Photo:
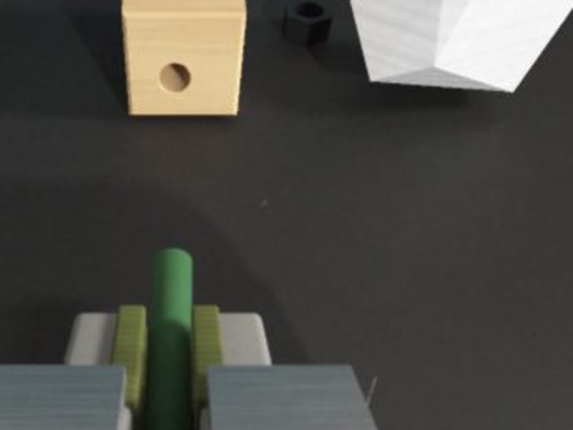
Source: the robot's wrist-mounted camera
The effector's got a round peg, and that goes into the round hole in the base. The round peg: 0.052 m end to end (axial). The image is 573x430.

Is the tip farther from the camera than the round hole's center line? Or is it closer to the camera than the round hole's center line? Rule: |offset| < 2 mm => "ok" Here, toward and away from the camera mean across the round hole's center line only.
ok
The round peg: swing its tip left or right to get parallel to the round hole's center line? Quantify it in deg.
Left, 1°
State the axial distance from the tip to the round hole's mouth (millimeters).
73.7 mm
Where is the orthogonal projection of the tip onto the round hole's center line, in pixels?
(174, 263)
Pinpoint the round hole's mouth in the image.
(174, 78)
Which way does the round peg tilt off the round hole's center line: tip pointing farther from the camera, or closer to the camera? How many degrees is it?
0°
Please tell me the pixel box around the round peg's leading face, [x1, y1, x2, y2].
[153, 248, 191, 274]
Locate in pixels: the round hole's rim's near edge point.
(174, 63)
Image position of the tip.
(172, 261)
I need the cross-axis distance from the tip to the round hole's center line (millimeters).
0.7 mm
